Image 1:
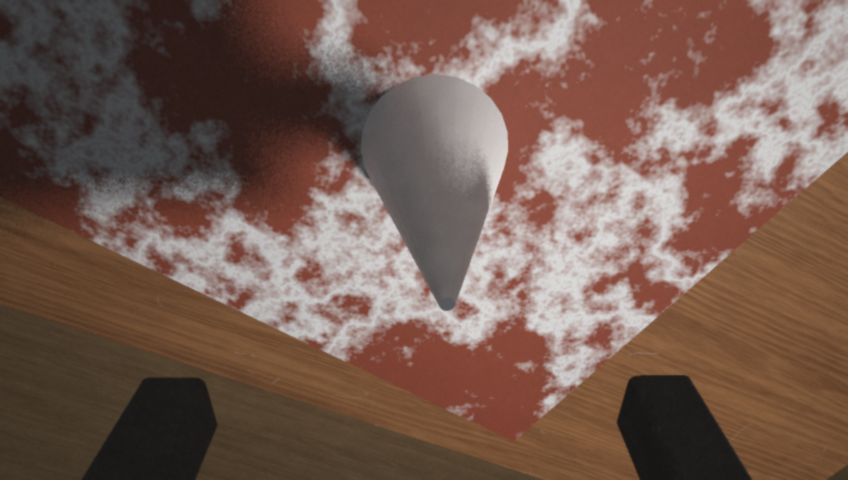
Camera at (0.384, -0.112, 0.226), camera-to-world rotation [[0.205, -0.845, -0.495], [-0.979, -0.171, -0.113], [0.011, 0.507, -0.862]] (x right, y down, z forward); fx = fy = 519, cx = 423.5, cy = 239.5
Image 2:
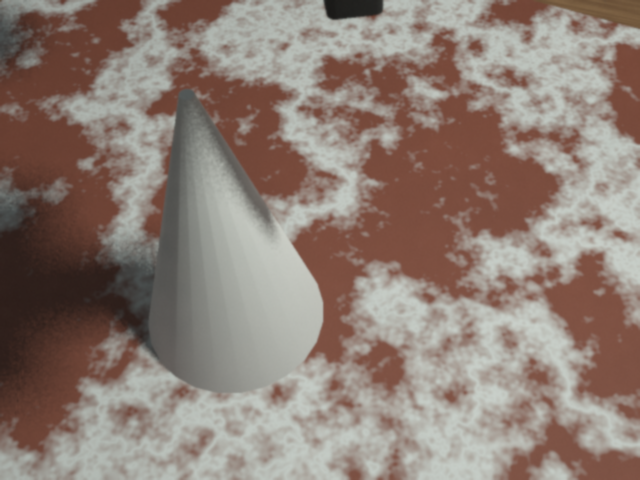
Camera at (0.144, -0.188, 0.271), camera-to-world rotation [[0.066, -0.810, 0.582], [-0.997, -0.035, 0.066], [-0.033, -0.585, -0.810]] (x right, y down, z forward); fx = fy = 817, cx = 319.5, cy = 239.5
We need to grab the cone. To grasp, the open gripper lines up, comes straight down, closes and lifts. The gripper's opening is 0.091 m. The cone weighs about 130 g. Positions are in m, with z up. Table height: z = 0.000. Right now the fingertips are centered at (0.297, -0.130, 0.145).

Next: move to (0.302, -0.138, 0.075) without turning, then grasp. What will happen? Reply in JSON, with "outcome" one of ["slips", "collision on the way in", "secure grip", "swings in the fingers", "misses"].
{"outcome": "secure grip"}

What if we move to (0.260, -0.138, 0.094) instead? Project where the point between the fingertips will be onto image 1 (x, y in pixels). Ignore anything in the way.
(421, 363)

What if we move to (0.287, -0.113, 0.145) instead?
(338, 420)
